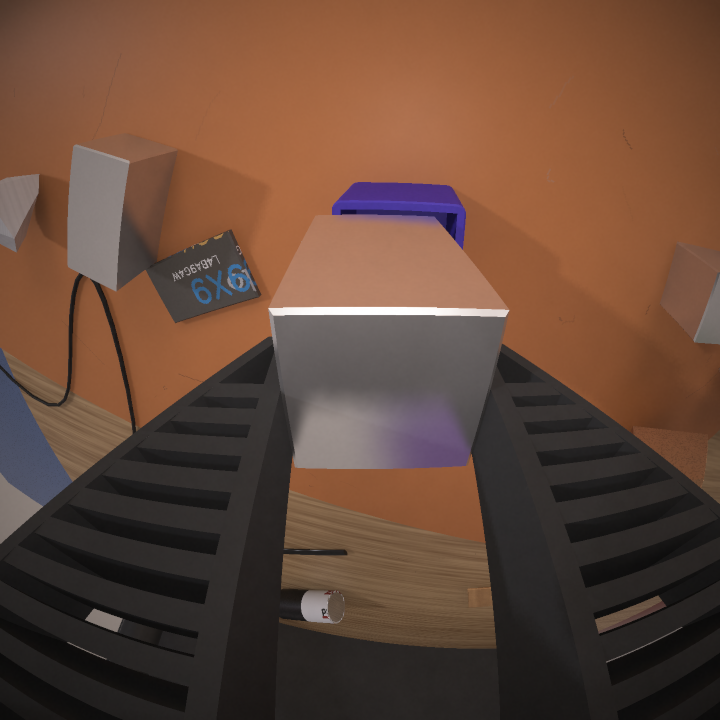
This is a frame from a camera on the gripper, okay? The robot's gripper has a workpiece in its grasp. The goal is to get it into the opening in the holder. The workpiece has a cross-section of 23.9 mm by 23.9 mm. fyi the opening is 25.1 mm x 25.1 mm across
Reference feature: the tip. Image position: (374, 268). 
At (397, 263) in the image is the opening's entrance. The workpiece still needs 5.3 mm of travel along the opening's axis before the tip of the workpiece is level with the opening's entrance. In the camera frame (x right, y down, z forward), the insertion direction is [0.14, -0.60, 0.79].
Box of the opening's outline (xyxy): [340, 209, 457, 314]
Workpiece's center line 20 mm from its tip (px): (378, 310)
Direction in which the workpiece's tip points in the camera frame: [0.00, -0.57, 0.82]
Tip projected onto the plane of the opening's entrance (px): (376, 259)
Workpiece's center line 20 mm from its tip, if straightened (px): (362, 314)

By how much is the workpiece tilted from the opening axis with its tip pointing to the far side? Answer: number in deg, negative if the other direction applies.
3

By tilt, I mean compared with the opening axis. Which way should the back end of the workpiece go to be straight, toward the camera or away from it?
Away from the camera, by 3°.

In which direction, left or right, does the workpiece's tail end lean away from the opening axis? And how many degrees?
7° right

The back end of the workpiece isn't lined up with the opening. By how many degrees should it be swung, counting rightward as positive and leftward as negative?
-7°

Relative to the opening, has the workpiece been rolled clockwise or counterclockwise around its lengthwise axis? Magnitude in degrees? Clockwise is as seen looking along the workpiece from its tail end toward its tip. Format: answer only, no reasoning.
1° clockwise
